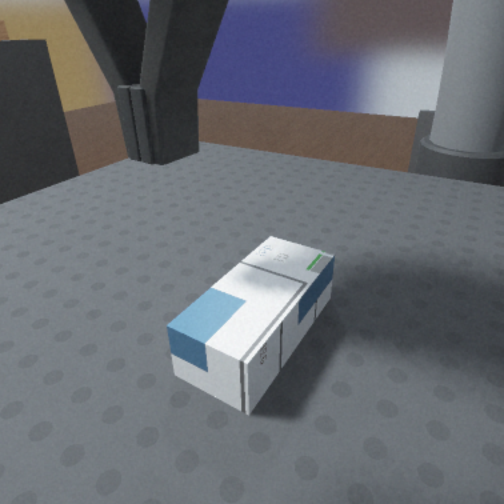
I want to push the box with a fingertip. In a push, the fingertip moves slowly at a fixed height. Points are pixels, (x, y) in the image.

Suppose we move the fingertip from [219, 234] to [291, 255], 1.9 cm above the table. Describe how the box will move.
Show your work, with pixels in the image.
In the image, it goes mostly right.
The center of mass is at [261, 309]. Projected to the push's height, it's at [261, 298].
The push's line passes above the center of mass.
Pushing right, above the center of mass, turns it clockwise.
Answer: It slides, and turns clockwise by about 25° (seen from above).
